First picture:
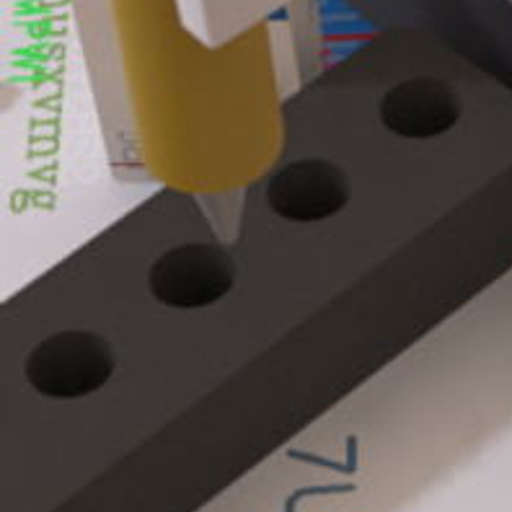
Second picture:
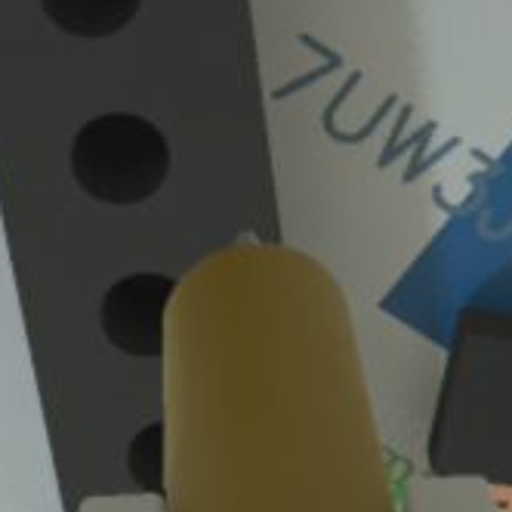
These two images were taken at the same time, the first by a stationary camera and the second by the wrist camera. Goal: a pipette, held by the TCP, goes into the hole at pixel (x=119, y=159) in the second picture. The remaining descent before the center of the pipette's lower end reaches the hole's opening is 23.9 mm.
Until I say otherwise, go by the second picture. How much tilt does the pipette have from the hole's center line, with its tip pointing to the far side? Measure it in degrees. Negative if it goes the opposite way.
0
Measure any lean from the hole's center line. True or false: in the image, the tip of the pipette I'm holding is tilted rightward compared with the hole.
False
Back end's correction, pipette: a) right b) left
b
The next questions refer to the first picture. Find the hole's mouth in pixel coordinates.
(192, 275)
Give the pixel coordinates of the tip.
(228, 237)
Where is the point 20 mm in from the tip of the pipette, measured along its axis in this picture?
(213, 150)
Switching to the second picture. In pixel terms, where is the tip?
(245, 239)
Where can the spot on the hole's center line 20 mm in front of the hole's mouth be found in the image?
(111, 222)
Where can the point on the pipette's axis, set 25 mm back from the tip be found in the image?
(258, 339)
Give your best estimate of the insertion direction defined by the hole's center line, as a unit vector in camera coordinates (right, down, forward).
[-0.01, -0.41, 0.91]
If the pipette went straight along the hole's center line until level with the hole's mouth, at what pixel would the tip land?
(243, 162)
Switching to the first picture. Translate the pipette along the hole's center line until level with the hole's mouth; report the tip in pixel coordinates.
(249, 339)
